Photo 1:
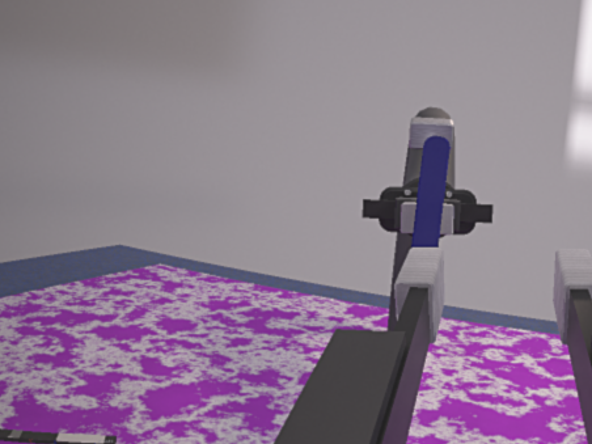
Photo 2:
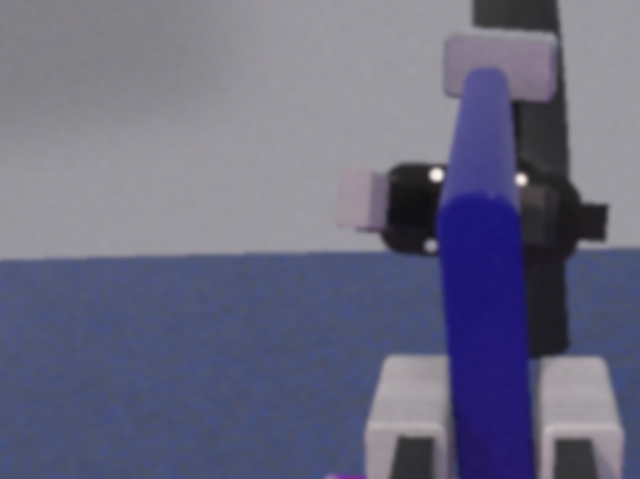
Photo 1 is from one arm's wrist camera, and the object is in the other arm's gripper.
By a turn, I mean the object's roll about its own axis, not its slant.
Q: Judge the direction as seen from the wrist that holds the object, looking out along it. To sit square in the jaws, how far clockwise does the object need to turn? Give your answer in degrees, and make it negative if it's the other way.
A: +4

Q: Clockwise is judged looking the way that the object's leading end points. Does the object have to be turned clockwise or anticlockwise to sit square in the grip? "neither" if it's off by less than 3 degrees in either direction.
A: Clockwise

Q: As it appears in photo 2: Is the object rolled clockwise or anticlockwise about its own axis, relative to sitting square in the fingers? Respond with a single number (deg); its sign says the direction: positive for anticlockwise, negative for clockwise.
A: +4

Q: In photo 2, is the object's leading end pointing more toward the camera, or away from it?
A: Away
